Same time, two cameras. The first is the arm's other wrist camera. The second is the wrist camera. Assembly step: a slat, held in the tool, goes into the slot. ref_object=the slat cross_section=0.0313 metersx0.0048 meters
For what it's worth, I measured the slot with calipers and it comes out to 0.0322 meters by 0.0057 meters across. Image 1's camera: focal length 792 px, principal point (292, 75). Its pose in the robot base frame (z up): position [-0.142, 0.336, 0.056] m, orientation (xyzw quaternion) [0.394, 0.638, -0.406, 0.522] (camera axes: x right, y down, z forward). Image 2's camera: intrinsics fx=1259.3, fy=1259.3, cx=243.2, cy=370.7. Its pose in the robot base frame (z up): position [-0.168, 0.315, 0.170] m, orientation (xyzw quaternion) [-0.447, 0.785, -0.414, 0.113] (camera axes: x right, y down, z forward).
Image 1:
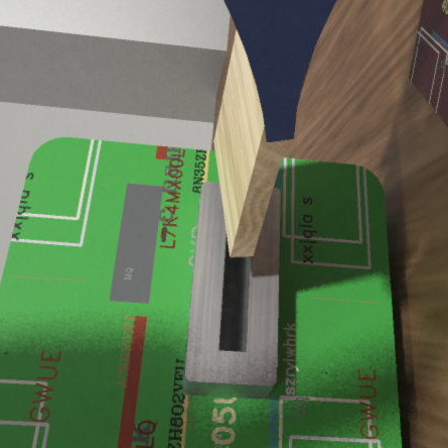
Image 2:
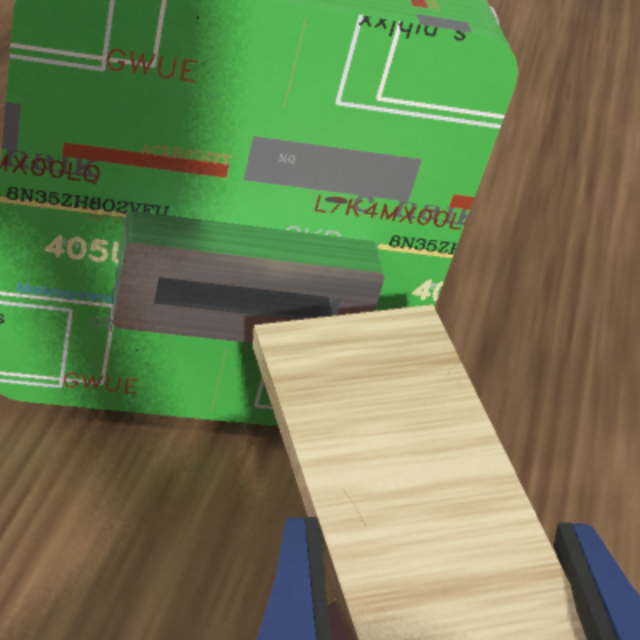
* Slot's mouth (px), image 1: (236, 276)
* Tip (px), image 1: (232, 195)
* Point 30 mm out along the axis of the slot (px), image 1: (254, 211)
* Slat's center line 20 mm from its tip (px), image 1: (246, 135)
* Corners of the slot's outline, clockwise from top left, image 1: (227, 208), (252, 210), (246, 352), (218, 350)
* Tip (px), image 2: (343, 324)
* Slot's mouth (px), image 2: (248, 301)
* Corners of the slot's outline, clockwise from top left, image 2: (158, 277), (342, 298), (334, 323), (153, 303)
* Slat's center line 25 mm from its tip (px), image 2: (386, 430)
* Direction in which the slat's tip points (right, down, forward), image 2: [-0.21, -0.69, 0.70]
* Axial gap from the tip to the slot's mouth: 7 mm
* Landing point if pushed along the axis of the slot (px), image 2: (337, 299)
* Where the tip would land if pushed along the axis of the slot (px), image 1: (228, 210)

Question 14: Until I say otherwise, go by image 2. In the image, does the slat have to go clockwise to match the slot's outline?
Yes.

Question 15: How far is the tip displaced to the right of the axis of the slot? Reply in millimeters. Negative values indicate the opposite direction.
15

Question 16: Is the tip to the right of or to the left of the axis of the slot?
Right

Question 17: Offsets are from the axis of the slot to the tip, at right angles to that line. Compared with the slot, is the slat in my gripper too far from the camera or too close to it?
It's too far from the camera.

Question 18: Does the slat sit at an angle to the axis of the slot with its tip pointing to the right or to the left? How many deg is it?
Left, 8°

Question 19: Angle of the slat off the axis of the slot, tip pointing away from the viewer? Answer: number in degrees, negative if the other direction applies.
-5

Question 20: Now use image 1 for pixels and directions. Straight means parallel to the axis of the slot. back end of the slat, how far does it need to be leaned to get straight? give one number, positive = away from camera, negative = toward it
-9°

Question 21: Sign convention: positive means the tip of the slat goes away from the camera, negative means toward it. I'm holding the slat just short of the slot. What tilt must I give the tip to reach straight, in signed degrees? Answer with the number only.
9
